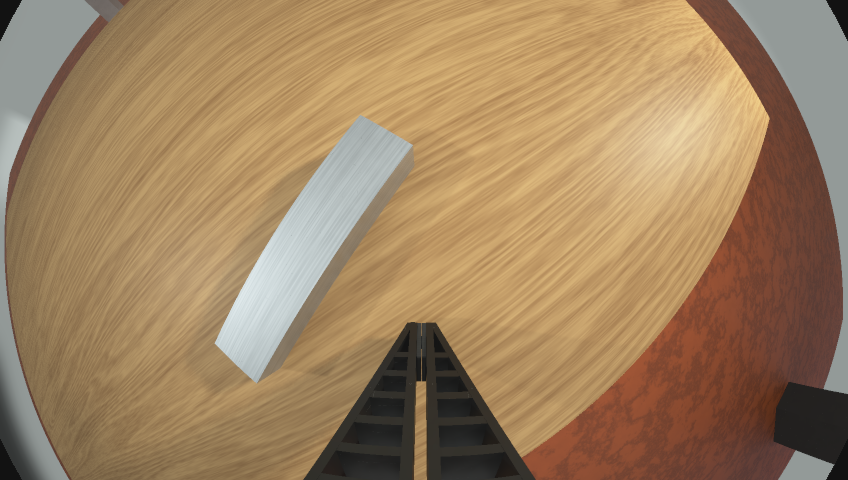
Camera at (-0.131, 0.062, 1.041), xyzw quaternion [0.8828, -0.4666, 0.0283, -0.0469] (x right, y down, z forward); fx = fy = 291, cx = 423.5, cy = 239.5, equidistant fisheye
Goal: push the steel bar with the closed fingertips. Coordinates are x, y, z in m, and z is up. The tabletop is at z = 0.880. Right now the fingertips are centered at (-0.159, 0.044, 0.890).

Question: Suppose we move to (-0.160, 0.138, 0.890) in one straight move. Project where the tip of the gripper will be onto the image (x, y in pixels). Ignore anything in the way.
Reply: (283, 236)

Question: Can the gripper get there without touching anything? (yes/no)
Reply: no

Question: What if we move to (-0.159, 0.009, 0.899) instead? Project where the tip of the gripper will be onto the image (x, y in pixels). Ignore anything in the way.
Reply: (477, 373)

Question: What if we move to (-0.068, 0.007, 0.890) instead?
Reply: (563, 233)

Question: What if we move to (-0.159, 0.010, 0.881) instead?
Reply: (470, 362)

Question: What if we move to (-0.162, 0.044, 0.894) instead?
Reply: (417, 342)

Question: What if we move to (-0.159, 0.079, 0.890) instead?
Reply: (365, 296)

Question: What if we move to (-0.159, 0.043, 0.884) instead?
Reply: (422, 333)

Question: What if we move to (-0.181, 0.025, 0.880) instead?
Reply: (427, 379)
